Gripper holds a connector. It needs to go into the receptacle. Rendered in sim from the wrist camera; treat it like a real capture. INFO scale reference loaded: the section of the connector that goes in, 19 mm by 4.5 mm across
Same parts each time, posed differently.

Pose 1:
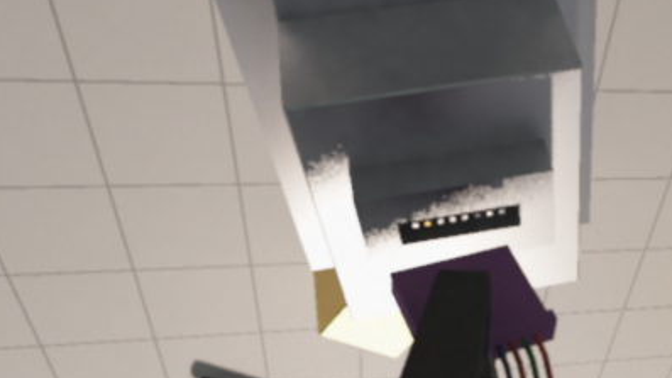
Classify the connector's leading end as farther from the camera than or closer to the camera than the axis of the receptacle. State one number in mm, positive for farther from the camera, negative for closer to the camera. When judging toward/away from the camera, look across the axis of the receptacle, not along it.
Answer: 0.0
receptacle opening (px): (460, 224)
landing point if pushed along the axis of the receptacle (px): (441, 228)

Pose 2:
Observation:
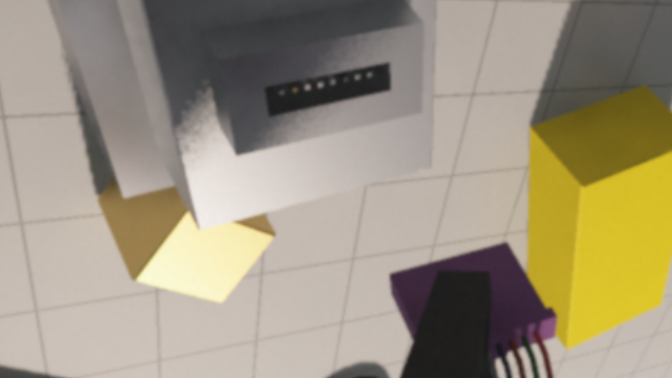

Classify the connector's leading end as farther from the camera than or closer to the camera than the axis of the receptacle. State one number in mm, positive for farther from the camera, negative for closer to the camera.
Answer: 16.3
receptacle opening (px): (330, 89)
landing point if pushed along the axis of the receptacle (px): (372, 157)

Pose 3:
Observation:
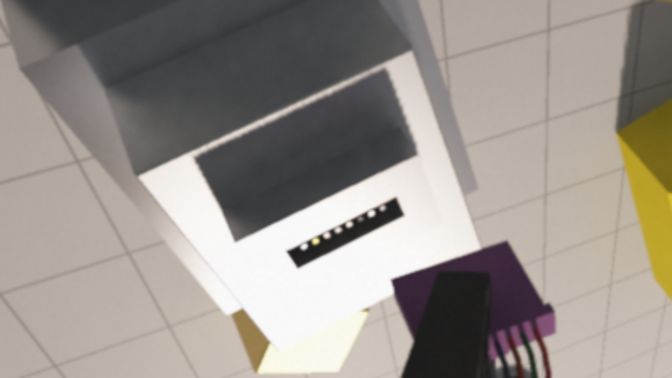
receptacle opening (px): (346, 233)
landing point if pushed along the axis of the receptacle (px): (409, 201)

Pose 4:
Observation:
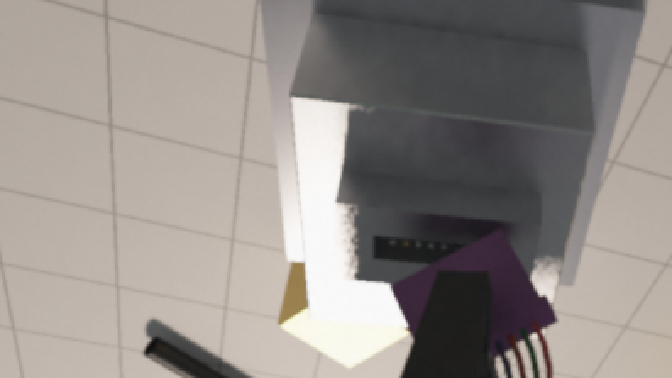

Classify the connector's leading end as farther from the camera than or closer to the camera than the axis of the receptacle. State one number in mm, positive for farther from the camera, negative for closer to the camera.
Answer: -1.7
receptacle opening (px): (437, 253)
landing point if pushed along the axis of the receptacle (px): (450, 246)

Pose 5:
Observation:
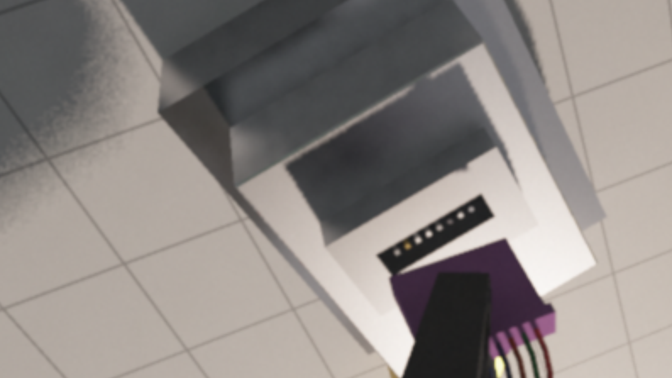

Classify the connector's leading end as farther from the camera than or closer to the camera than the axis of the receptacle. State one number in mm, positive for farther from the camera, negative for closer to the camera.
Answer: -0.1
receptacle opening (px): (436, 235)
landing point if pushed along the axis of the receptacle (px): (436, 234)

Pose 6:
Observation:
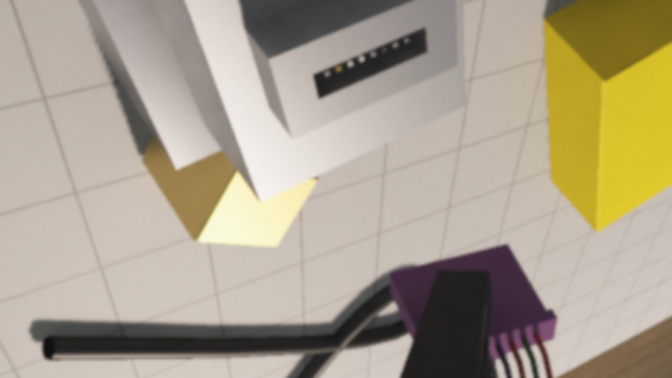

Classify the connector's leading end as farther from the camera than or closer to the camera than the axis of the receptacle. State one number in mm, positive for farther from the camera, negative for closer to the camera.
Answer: 9.6
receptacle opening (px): (372, 62)
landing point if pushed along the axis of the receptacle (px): (347, 136)

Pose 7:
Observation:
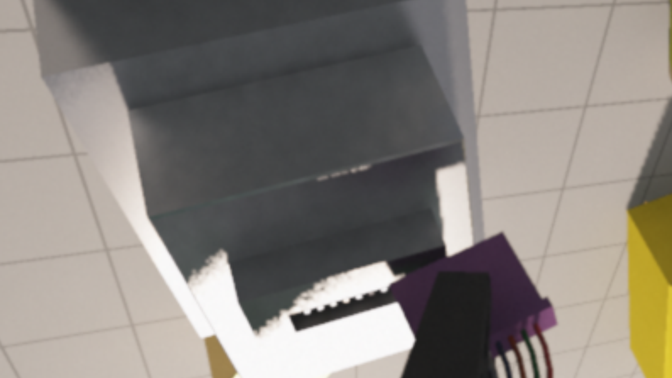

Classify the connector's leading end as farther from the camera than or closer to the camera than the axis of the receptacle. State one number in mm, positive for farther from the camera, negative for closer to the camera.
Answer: -3.4
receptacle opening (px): (354, 305)
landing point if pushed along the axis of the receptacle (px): (447, 260)

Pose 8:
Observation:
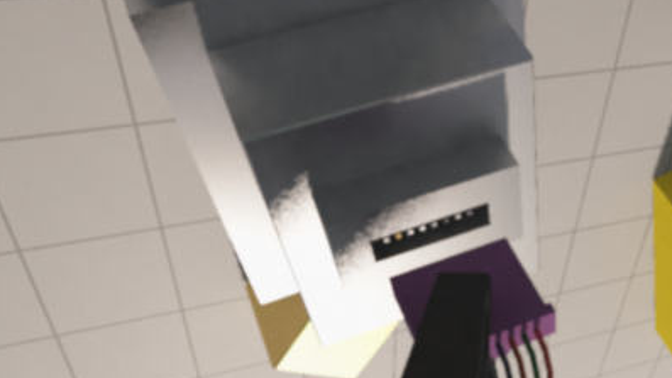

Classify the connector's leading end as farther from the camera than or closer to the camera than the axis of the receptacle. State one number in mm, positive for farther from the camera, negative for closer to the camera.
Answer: 0.0
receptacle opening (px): (432, 232)
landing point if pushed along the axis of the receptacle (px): (432, 232)
